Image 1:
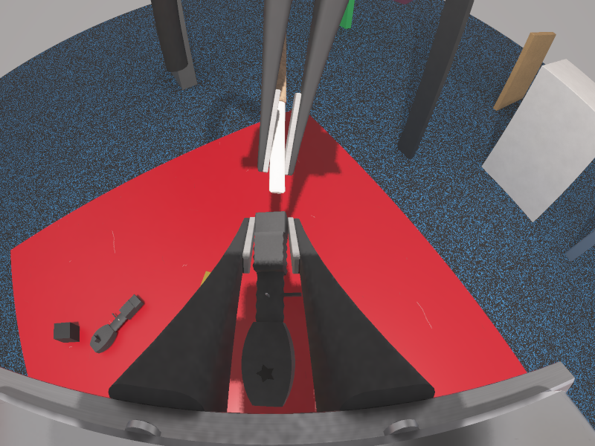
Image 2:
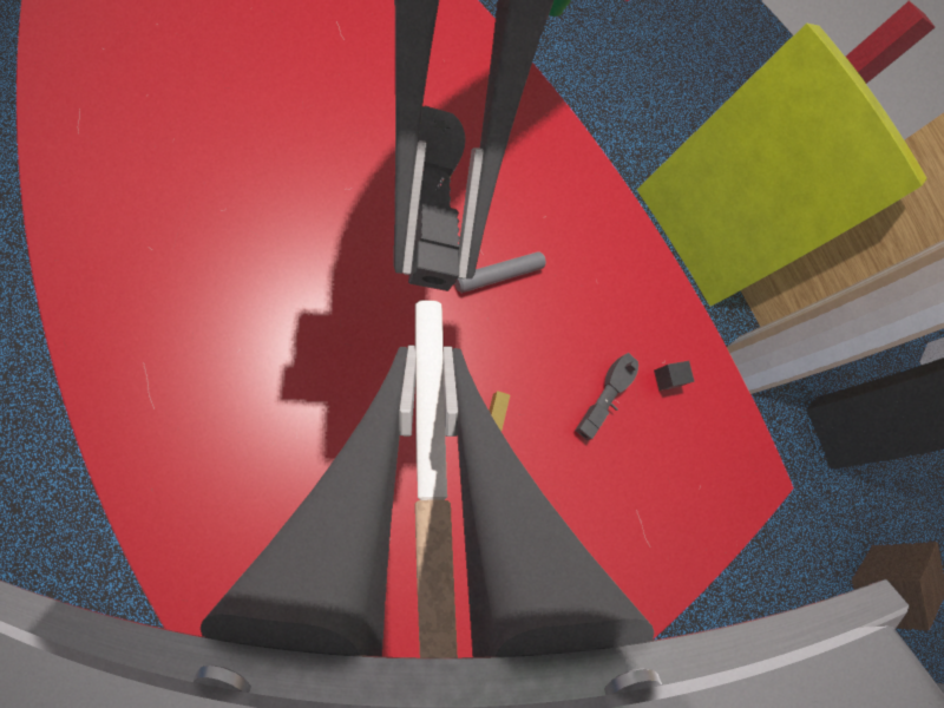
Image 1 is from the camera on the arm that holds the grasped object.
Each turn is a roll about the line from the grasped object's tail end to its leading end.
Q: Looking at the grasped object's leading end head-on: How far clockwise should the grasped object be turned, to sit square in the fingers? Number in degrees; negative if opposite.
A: -11
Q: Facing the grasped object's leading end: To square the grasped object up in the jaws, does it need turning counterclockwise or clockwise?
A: counterclockwise
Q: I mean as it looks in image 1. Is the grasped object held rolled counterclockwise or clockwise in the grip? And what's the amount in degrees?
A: counterclockwise, 11 deg
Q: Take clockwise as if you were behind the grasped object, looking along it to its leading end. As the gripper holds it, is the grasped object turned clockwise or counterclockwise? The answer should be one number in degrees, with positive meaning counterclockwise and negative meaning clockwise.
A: +11
